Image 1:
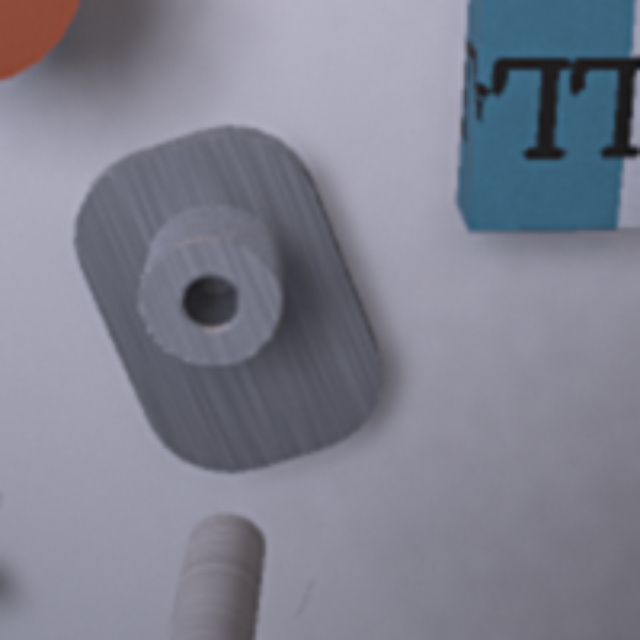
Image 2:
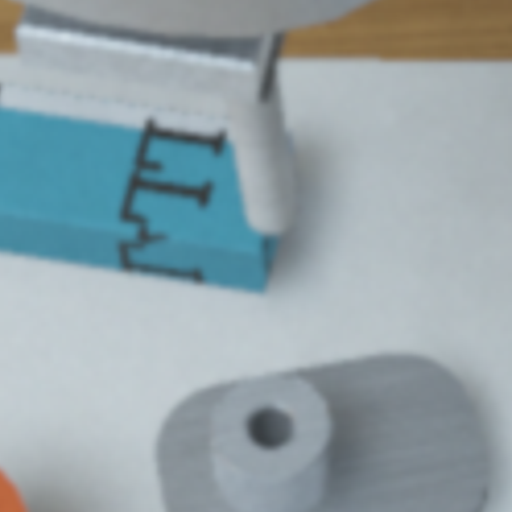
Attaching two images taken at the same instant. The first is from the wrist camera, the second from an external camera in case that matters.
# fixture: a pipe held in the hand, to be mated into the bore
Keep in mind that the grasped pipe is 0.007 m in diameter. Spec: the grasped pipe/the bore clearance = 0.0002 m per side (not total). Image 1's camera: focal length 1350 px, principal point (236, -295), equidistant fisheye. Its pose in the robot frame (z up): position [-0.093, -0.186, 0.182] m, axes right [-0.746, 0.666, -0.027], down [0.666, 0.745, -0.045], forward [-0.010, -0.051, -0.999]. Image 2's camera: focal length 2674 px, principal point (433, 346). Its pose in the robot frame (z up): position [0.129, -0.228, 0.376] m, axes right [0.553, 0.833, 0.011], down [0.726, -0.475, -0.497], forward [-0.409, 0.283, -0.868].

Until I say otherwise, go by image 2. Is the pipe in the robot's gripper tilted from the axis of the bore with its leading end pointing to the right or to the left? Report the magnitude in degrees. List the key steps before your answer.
Leading end at (272, 211)
20 mm back along its center line: (259, 132)
If it were straight, that would be at (266, 126)
The difference has a component of 7.3 px to the left
At about 7.84 px/mm, that's 7.3 / 7.84 = 0.9 mm
Its back end leans asin(0.9 / 20) = 3° that way, so its leading end points to the right
So: 3 deg right
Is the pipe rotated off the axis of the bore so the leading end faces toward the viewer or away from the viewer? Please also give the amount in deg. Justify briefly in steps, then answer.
If it were straight, the pipe would be seen about 33° from end-on
It's seen about 31° from end-on
Its back end leans 33 - 31 = 2° toward the viewer, so its leading end points away from the viewer
So: 2 deg away
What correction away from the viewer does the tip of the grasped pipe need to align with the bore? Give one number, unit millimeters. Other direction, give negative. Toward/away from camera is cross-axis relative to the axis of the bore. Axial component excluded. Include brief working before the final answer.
Image 2: leading end at (272, 211), bore at (270, 426)
Image 1: leading end at (227, 545), bore at (210, 303)
Let g be the gap along the axis, d the offset away from image 2's camera, and s the offset to the right in image 2
s ≈ 2.8 mm
In image 2 it looks 28.8 mm out along the axis: 0.47 g + 0.88 d - 0.01 s = 28.8
In image 1 it looks 22.7 mm out along the axis: 0.39 g - 0.32 d + 0.86 s = 22.7
Solving: g = 54.9 mm, d = 3.5 mm
So: -3.5
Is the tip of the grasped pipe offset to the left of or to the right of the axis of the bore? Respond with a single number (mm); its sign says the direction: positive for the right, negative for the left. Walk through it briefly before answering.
Leading end at (272, 211), bore at (270, 426)
Gap along the axis ≈ 54.7 mm
Pushed straight in, it lands at (287, 405)
Its miss has a component of 18.3 px to the right
Scale that way ≈ 6.61 px/mm
Offset = 18.3 / 6.61 = 2.8 mm
So: 2.8
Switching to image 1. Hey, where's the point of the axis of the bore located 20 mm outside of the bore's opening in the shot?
(202, 369)
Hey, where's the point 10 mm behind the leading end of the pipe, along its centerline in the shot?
(217, 602)
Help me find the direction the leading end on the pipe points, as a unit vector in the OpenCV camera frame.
[0.08, 0.08, 0.99]
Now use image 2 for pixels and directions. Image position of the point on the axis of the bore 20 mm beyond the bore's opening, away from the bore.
(264, 361)
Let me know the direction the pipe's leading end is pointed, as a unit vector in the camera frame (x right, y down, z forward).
[0.03, 0.46, 0.89]
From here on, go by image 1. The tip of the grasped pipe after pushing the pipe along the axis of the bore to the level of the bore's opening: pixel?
(241, 317)
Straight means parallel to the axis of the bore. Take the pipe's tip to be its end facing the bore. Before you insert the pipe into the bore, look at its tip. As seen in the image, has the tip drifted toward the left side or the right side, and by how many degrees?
The right side, 3 degrees
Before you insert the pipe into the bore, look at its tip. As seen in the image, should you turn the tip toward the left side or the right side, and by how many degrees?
The left side, 3 degrees
